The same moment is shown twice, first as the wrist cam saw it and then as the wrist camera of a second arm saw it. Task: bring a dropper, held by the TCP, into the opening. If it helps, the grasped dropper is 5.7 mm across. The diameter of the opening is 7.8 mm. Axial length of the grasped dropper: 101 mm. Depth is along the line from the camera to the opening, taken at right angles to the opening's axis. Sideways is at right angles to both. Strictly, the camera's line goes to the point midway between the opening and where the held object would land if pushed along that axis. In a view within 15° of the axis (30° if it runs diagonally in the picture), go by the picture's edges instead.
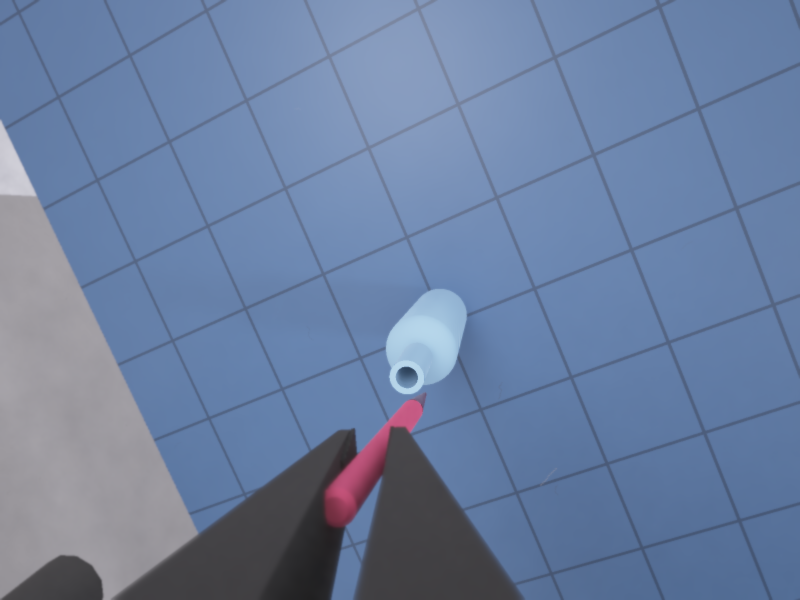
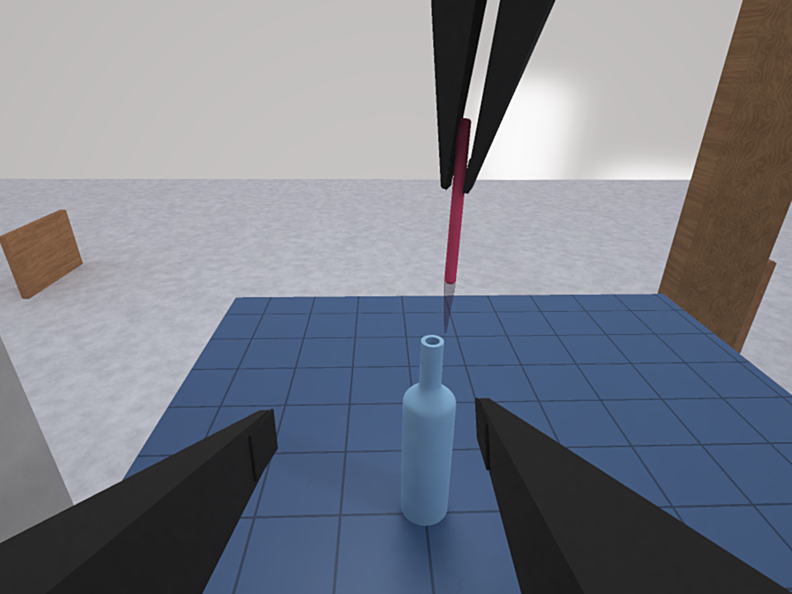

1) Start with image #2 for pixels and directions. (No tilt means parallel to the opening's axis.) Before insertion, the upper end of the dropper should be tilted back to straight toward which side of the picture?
Left
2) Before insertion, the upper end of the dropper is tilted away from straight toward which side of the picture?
Right
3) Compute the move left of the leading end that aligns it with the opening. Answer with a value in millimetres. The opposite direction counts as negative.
6.2
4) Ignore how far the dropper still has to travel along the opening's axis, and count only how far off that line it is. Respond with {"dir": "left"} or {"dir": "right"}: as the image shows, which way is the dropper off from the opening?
{"dir": "right"}
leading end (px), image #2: (445, 333)
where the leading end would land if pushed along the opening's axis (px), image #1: (427, 386)
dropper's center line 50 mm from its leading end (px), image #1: (397, 429)
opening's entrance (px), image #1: (406, 377)
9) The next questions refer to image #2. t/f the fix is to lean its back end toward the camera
true
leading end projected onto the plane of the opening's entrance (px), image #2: (444, 346)
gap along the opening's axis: 8.0 mm
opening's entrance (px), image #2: (432, 340)
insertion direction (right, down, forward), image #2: [-0.01, 0.90, 0.44]
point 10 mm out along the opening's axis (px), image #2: (433, 324)
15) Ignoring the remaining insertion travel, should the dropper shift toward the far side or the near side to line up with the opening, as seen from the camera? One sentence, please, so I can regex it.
It should shift toward the far side.
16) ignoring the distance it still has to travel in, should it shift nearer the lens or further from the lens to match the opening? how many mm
further from the lens, 4.7 mm
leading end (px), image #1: (424, 393)
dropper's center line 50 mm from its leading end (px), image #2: (454, 234)
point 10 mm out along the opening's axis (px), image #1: (402, 386)
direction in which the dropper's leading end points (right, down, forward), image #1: [0.17, 0.00, 0.98]
